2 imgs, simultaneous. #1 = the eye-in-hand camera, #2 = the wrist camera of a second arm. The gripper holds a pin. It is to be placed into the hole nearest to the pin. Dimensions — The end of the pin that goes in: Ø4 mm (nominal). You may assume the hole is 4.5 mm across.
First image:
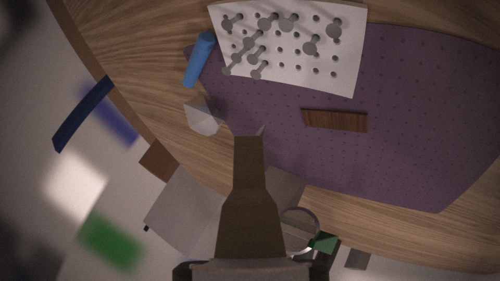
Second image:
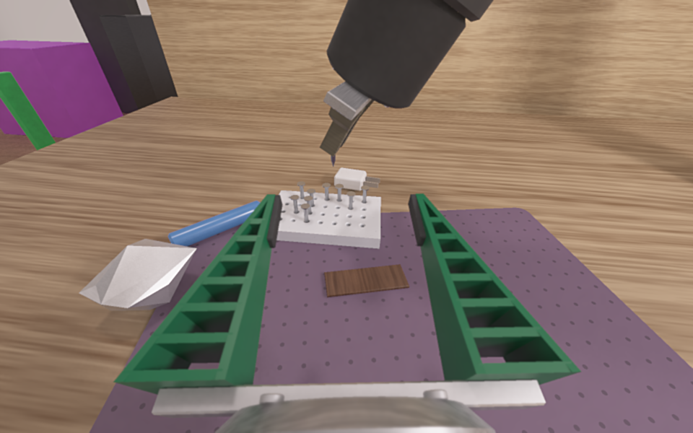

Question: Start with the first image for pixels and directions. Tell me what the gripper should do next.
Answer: It's lined up and straight, so slide it straight in.
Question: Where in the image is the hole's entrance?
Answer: [297, 67]
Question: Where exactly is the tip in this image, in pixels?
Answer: [264, 124]
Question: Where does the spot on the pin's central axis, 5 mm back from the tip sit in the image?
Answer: [260, 131]
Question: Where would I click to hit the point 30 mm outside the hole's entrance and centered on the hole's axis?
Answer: [284, 91]
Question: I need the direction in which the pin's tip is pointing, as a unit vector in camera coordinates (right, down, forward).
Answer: [0.46, -0.77, 0.45]
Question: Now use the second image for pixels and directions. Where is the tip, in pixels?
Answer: [333, 166]
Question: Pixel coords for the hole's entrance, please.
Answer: [334, 223]
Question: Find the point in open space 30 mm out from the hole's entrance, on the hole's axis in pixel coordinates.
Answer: [333, 197]
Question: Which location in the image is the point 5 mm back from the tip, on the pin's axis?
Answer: [333, 161]
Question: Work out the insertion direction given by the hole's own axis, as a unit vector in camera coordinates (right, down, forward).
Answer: [-0.02, 0.80, 0.60]
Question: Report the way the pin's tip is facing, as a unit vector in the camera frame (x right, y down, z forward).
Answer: [-0.02, 0.80, 0.60]
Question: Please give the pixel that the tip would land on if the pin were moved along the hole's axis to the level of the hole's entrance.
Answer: [334, 223]
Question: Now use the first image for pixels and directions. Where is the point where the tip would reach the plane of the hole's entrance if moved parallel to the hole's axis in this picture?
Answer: [297, 67]
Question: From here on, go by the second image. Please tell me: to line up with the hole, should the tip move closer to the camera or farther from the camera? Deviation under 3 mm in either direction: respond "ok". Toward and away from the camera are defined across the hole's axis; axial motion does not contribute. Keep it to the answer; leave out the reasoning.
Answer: ok
